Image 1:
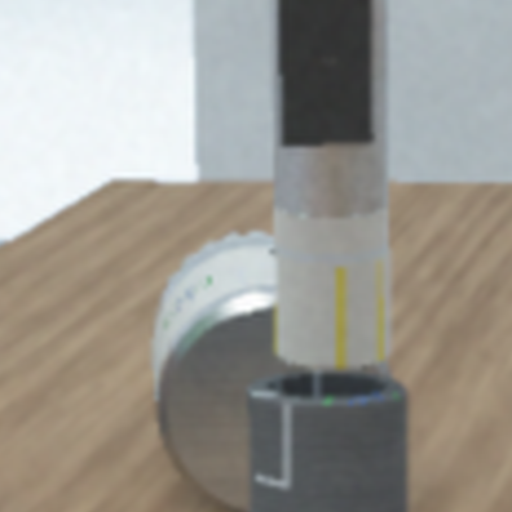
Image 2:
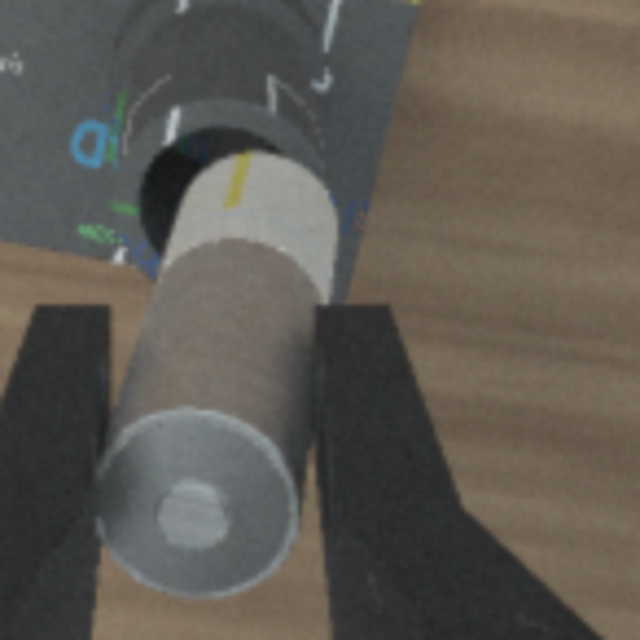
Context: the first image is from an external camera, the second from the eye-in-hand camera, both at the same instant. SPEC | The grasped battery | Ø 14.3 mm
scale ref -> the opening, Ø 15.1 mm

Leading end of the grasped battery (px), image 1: [332, 354]
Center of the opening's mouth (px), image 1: [326, 386]
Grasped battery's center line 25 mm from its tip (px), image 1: [330, 167]
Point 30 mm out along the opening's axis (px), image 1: [323, 155]
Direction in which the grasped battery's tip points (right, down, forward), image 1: [0.08, 0.97, 0.24]
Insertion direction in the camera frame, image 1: [0.05, 0.99, 0.14]
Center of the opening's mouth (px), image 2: [220, 204]
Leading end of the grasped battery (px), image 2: [258, 226]
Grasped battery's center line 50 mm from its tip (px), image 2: [194, 508]
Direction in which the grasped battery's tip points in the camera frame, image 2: [0.11, -0.34, 0.93]
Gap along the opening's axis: 3.5 mm
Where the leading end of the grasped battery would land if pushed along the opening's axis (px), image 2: [257, 212]
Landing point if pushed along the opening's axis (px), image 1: [333, 380]

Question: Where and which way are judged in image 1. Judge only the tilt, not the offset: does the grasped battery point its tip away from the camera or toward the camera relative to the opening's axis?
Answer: Away

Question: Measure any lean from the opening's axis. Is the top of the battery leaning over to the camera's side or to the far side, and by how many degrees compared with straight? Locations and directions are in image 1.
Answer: To the camera's side, 6 degrees.

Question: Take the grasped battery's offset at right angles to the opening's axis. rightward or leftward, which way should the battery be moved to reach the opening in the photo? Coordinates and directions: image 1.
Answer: leftward

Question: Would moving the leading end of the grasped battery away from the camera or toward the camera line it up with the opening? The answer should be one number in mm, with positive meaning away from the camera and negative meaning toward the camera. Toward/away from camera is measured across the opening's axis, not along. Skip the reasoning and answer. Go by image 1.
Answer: -3.4
